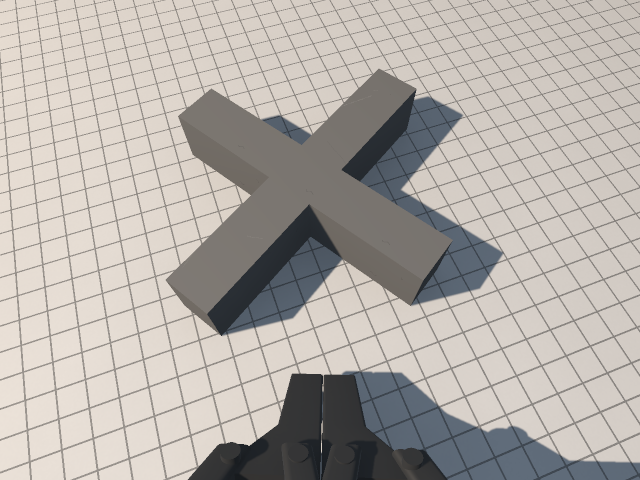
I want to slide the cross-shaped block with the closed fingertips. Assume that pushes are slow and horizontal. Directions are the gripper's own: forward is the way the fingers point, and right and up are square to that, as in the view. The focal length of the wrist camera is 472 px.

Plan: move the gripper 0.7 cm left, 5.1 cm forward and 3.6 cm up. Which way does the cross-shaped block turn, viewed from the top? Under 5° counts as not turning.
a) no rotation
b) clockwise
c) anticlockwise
a
